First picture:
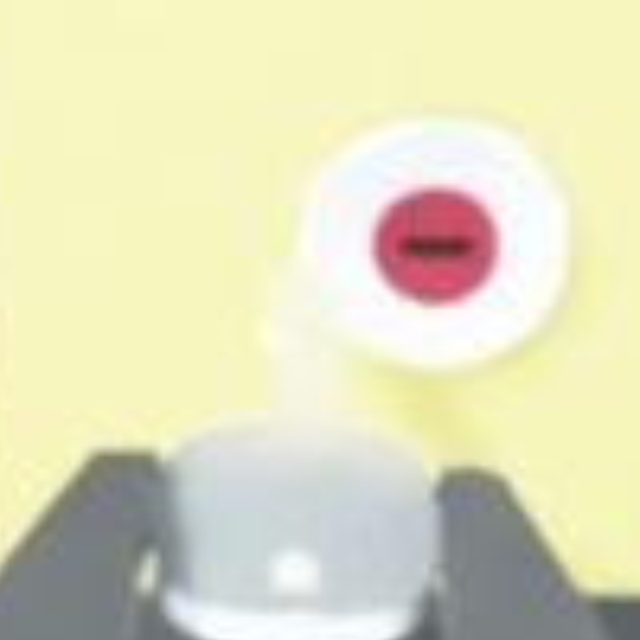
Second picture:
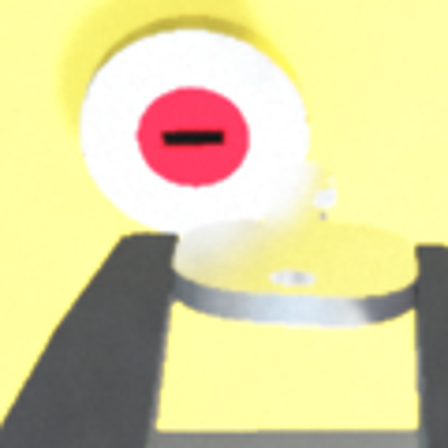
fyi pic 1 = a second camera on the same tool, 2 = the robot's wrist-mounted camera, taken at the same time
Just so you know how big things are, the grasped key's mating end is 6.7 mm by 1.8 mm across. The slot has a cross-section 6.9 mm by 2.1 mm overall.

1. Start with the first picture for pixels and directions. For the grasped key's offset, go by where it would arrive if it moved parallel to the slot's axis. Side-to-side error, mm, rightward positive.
-12.3 mm
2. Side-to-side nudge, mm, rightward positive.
12.3 mm
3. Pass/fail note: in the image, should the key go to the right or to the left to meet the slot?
To the right
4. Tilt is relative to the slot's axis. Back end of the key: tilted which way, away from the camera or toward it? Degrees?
Away from the camera, 12°
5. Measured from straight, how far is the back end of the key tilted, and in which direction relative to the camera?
12°, away from the camera
